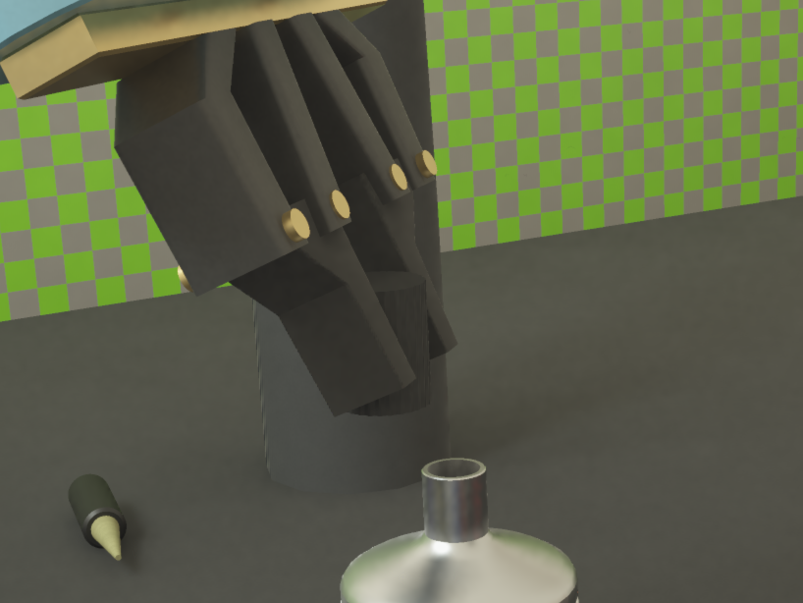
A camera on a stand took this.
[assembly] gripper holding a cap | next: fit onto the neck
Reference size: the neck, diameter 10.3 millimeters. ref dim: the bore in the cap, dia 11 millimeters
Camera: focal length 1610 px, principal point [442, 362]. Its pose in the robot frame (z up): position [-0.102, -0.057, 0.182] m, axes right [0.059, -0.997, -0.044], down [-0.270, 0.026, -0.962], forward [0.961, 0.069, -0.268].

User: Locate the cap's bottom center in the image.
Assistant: [384, 402]
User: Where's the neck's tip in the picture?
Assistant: [453, 468]
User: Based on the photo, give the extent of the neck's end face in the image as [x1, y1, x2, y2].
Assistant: [421, 457, 486, 479]
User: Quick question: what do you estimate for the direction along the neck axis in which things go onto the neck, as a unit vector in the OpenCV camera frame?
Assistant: [0.04, 0.96, 0.27]
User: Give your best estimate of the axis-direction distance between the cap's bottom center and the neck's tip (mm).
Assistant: 10.1 mm
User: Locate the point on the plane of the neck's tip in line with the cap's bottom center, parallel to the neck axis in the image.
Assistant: [387, 461]
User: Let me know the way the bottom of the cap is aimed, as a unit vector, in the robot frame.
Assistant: [0.00, 0.00, -1.00]
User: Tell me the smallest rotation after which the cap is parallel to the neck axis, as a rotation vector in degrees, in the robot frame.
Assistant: [0, 0, 0]
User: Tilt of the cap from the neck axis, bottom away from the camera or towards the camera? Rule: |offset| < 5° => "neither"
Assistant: neither
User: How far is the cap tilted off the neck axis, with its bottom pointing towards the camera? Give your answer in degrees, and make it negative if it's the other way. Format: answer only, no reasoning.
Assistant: 0
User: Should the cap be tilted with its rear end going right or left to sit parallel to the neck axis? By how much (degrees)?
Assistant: 0°
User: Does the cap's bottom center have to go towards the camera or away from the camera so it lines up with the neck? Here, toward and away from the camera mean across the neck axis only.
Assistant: Towards
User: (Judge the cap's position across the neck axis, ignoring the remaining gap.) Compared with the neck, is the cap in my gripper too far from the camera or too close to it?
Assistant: It's too far from the camera.
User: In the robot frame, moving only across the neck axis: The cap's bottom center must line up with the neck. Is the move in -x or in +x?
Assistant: -x
